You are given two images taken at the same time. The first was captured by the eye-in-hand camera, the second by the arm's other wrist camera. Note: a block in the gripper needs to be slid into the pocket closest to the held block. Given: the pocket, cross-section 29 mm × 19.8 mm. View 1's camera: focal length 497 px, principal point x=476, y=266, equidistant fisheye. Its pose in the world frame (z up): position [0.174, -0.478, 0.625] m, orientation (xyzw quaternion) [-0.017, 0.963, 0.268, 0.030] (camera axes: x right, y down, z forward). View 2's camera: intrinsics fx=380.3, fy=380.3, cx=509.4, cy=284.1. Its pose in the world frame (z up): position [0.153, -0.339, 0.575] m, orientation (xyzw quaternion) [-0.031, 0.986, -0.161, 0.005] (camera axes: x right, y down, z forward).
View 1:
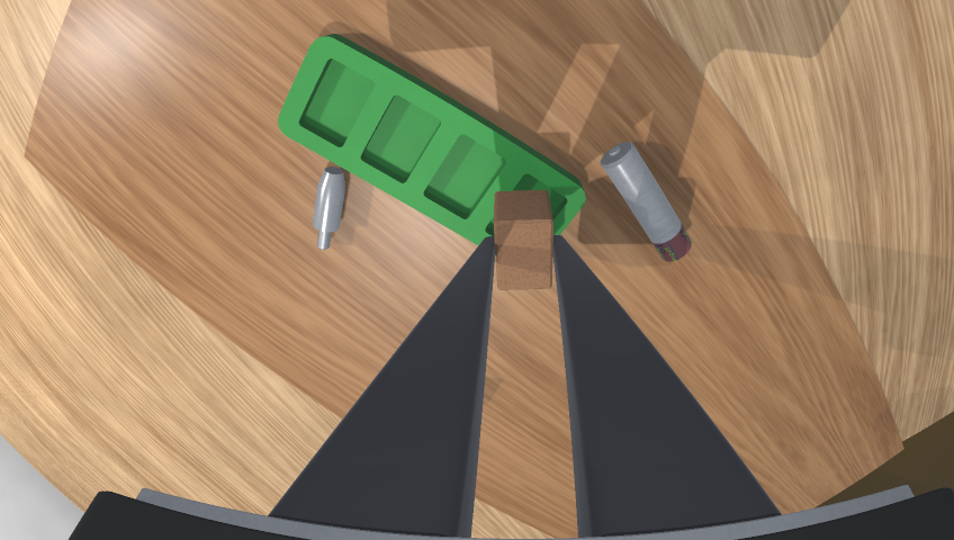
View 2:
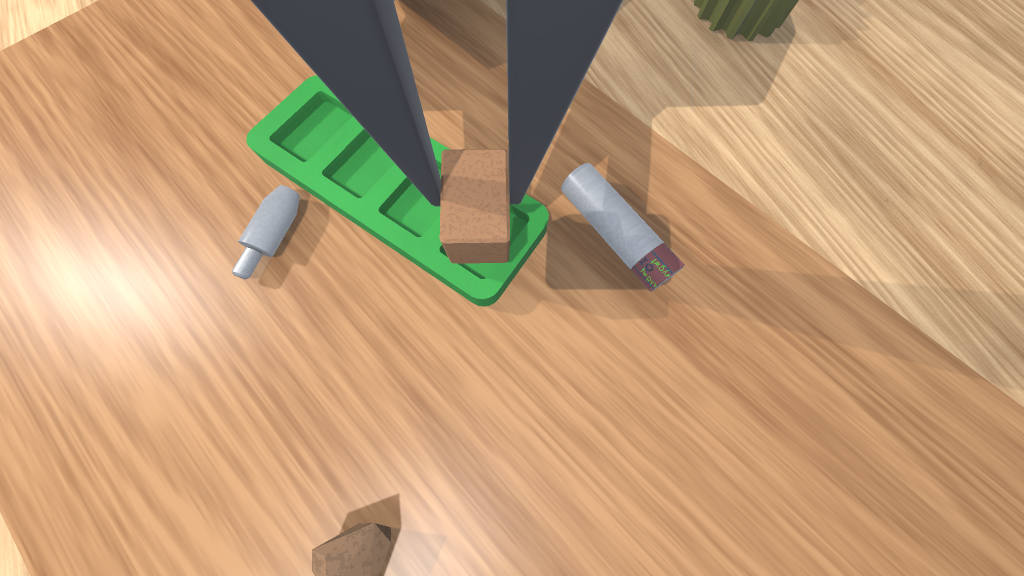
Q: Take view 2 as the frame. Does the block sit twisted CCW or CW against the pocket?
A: It sits twisted 36° CCW.

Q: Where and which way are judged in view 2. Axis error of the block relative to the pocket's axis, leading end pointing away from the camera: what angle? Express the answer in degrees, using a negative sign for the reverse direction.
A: 6

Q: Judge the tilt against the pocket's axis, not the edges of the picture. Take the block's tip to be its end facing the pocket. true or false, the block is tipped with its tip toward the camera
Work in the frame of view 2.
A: false
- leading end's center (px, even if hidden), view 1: x=522, y=223
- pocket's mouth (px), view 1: x=525, y=215
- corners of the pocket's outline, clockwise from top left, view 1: x=525, y=172, x=569, y=200, x=525, y=255, x=483, y=230
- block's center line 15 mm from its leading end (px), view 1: x=523, y=246
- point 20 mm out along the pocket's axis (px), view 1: x=527, y=240
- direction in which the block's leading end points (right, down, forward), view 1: [0.04, -0.60, 0.80]
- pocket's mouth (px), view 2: x=485, y=233
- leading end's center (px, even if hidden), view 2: x=479, y=222
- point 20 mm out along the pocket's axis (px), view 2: x=481, y=203
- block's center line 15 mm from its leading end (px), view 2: x=476, y=203
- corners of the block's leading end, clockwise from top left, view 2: x=453, y=186, x=504, y=186, x=506, y=260, x=452, y=261
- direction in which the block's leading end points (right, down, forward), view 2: [-0.02, 0.22, 0.97]
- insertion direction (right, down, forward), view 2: [0.00, 0.32, 0.95]
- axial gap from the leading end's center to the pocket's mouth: 7.4 mm
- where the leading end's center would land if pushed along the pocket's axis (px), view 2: x=481, y=232
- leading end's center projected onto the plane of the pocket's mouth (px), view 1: x=521, y=214

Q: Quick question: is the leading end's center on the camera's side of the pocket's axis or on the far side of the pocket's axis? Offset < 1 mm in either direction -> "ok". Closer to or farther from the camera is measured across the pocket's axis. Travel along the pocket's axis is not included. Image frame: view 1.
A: ok
